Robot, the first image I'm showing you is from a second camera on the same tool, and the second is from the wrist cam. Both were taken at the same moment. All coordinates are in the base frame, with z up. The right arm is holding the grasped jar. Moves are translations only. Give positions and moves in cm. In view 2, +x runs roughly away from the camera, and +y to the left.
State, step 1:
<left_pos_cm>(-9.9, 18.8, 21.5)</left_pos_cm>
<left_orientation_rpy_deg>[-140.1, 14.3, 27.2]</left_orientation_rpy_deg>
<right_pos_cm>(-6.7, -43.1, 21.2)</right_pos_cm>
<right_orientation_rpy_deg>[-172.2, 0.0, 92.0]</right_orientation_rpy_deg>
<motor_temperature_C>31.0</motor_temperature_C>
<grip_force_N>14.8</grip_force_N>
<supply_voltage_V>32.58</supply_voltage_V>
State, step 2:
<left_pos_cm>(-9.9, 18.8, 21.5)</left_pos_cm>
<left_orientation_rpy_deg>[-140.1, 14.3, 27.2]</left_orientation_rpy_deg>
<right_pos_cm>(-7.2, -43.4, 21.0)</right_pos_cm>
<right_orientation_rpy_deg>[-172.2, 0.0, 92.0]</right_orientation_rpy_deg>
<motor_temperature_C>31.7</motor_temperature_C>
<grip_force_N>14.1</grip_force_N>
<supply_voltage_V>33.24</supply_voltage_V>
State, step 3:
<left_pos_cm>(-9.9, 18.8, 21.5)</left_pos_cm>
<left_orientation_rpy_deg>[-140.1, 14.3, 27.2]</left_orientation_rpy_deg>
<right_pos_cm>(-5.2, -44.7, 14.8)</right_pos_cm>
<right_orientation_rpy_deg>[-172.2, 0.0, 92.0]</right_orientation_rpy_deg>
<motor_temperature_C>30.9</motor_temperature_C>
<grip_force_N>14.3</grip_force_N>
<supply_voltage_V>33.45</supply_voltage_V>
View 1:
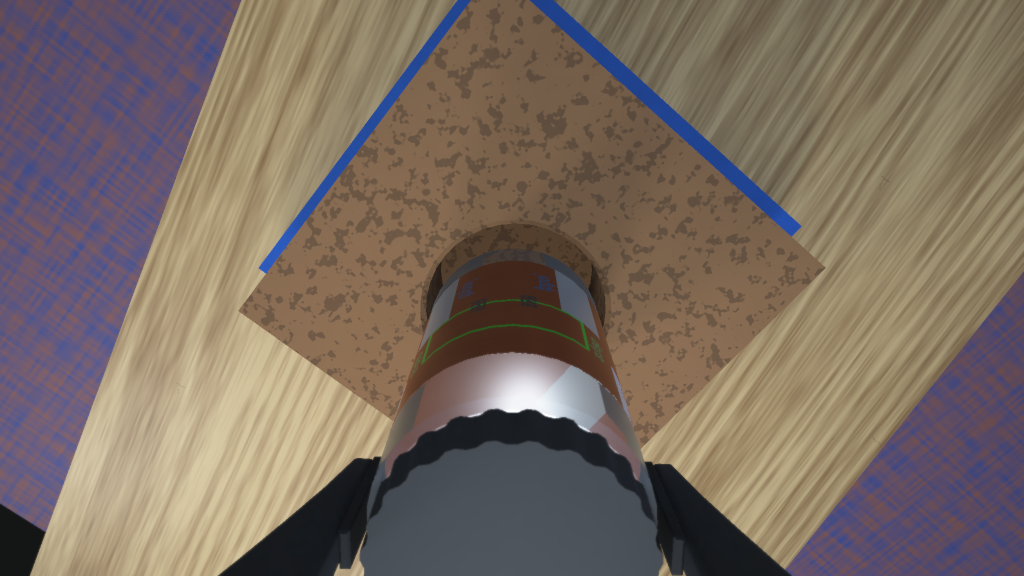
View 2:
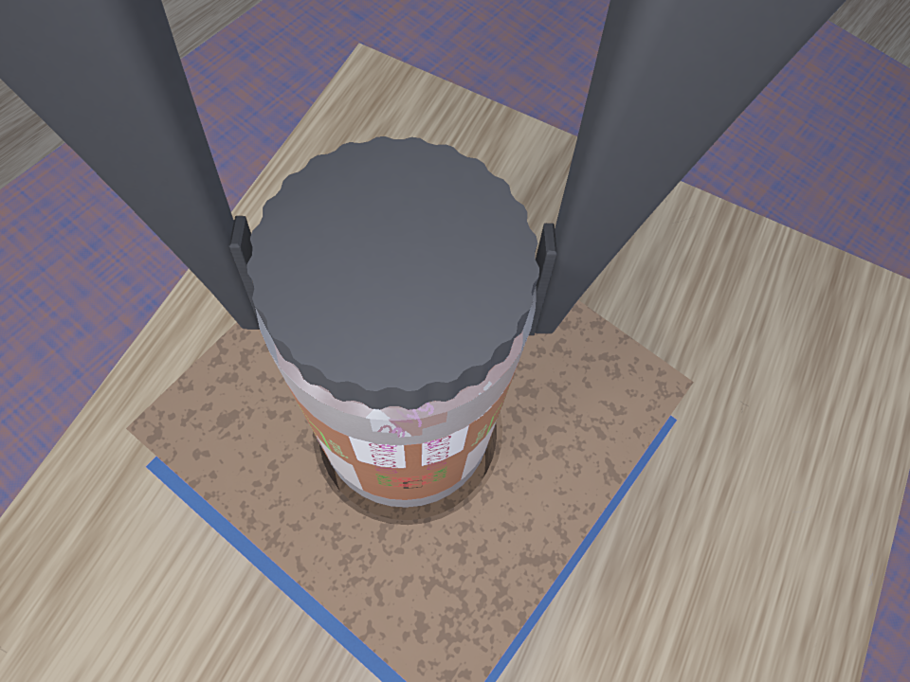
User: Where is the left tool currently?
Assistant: (-9.9, 18.8, 21.5)
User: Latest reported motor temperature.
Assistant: 30.9 C
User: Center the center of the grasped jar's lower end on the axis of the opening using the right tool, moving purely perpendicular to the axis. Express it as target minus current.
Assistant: (0.2, 0.0, 0.0)
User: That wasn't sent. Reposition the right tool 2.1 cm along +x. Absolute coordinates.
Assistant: (-3.1, -44.7, 14.8)
